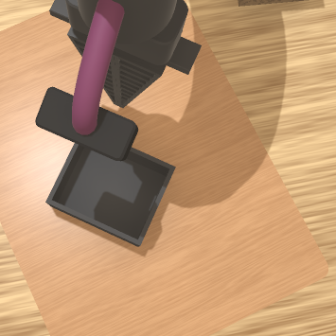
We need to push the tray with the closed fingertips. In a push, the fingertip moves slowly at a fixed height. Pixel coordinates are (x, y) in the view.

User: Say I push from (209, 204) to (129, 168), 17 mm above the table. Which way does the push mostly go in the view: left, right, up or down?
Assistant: left

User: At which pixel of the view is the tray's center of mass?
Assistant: (111, 188)

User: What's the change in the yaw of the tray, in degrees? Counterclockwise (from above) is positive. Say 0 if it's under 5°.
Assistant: 19
